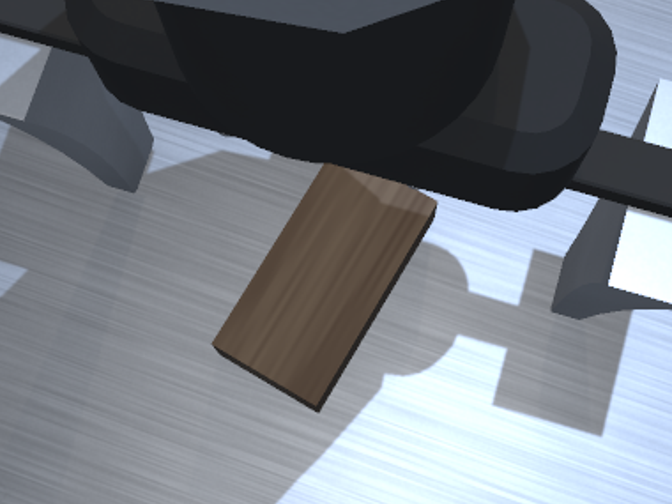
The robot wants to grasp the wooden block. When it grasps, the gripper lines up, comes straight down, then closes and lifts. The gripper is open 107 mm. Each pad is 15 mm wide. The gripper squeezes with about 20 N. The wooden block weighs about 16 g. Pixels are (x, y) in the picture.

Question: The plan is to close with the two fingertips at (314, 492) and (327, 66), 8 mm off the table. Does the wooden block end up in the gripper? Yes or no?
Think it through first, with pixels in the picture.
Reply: Way in: clear.
The fingers overlap it by 8 mm from their tips.
Width at the pads: 63 mm
Once gripped, the pads press on it head-on.
Weight: about 16 g
Center of mass: (327, 279), 1 mm horizontally from the middle of where it's gripped
The pads can hold that.
Answer: Yes
